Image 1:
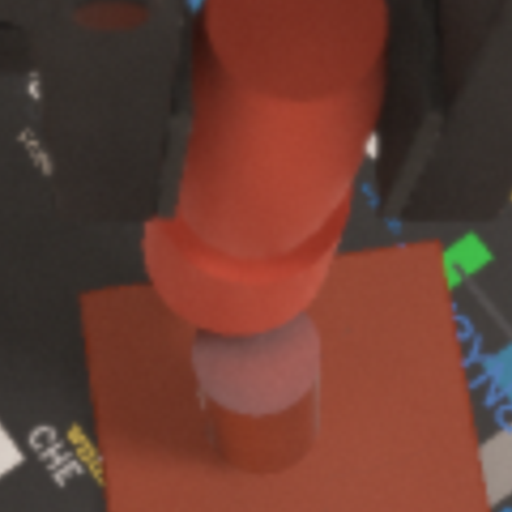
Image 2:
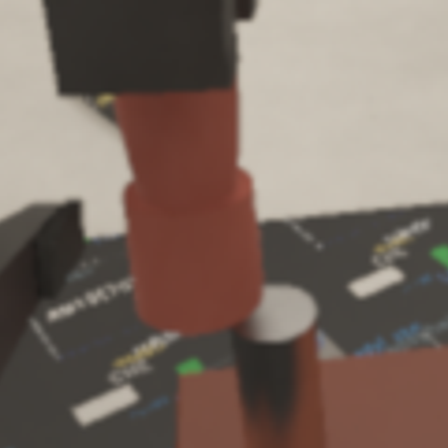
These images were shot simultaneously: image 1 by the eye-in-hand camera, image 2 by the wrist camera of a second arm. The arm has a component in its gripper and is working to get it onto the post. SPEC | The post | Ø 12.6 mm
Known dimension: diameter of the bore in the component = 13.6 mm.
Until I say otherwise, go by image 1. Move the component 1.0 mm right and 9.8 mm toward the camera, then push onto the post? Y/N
No. Swing the component's top 6.3° left, pivoting on its bottom. Then make that move, and push it straight on.
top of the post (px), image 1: (256, 352)
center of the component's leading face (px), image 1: (235, 246)
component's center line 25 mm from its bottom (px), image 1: (258, 161)
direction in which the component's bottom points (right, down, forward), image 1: [0.00, 0.31, 0.95]
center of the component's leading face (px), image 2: (200, 300)
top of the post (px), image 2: (272, 312)
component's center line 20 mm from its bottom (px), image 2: (186, 172)
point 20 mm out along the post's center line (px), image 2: (259, 195)
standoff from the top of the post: 3.9 mm
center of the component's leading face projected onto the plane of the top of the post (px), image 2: (203, 321)
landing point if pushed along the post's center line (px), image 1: (237, 258)
